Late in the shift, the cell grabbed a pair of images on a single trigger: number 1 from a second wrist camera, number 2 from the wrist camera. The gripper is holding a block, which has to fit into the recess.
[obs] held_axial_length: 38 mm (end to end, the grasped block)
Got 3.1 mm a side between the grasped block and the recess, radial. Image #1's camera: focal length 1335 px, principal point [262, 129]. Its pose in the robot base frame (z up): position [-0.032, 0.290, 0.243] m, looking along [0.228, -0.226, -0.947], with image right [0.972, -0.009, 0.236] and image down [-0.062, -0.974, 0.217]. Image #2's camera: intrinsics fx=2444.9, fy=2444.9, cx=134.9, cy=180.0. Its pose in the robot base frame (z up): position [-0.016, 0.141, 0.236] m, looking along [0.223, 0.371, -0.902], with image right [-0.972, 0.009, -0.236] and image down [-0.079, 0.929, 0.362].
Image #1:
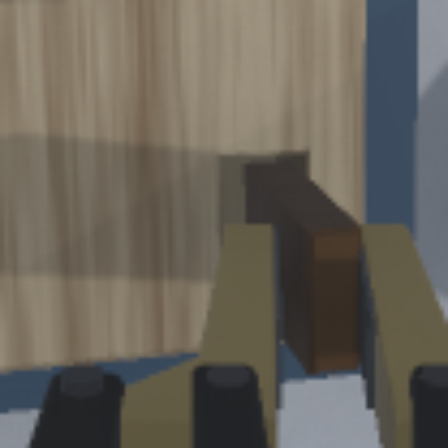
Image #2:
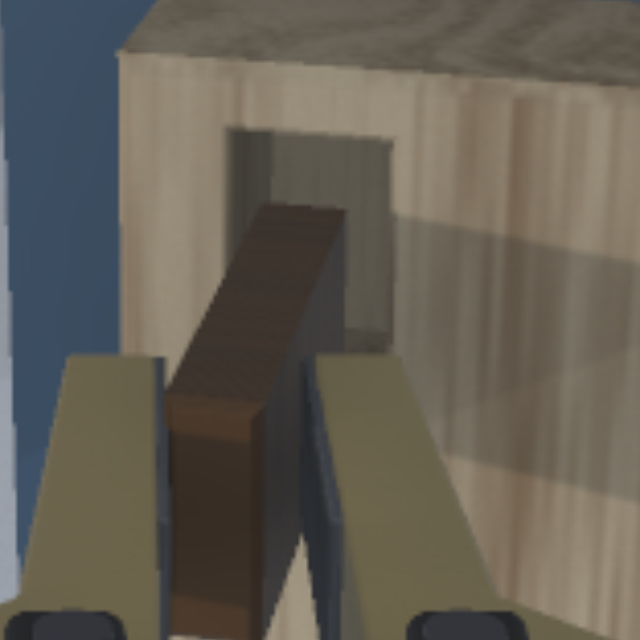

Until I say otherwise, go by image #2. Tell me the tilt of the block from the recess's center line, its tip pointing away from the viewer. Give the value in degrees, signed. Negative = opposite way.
-0.1
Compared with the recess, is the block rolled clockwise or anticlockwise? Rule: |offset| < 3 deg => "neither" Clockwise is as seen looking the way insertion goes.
neither
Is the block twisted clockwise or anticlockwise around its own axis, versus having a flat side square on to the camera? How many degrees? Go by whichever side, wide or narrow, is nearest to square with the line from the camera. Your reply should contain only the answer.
anticlockwise, 19.7 deg
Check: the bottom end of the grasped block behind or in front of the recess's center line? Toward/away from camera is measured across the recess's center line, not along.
behind
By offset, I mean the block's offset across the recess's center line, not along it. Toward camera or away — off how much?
2 mm away from the camera.
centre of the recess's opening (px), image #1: [264, 236]
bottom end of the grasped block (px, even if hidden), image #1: [266, 221]
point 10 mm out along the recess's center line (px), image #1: [280, 256]
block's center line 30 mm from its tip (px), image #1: [319, 283]
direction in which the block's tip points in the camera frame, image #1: [-0.24, -0.22, 0.95]
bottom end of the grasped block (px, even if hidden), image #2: [304, 309]
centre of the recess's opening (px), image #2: [308, 281]
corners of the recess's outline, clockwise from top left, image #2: [230, 131], [392, 144], [383, 427], [229, 411]
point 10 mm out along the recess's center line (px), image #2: [286, 330]
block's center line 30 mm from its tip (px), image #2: [234, 475]
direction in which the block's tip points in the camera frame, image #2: [0.24, -0.36, 0.90]
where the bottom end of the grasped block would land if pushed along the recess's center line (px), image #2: [304, 308]
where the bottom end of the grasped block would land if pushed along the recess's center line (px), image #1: [265, 221]
